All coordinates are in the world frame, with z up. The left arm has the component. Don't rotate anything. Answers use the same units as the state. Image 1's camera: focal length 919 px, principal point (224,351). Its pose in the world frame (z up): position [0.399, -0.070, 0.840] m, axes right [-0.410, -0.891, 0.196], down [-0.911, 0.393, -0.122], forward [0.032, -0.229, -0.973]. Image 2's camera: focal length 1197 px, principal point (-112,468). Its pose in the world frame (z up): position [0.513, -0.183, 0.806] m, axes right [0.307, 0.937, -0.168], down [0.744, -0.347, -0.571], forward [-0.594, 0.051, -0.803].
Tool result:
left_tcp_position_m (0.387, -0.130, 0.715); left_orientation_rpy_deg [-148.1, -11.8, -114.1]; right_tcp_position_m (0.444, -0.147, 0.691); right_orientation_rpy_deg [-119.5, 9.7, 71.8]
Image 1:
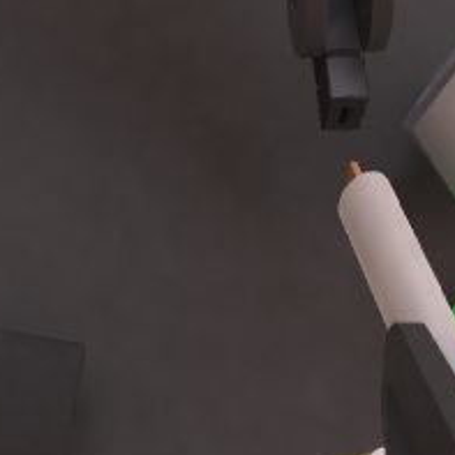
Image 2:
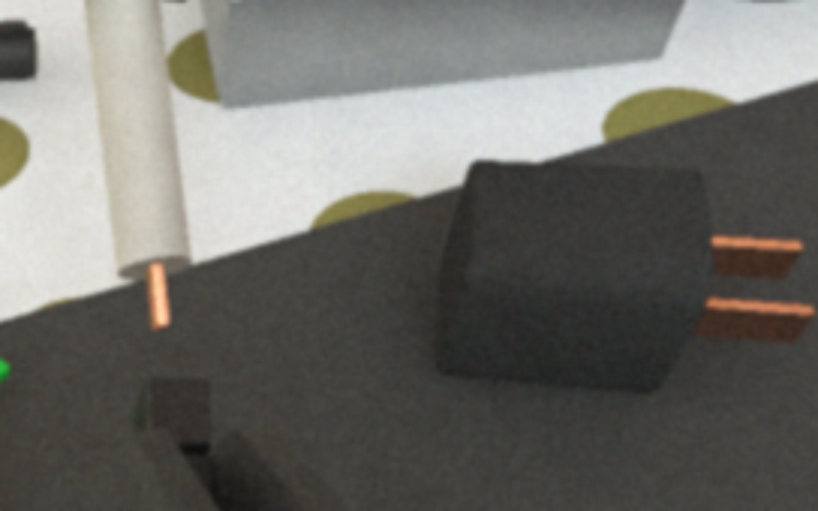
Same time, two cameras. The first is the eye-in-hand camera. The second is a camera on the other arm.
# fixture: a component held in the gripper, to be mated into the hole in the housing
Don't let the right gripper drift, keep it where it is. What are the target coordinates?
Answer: (0.444, -0.147, 0.691)

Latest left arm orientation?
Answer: [-148.1, -11.8, -114.1]
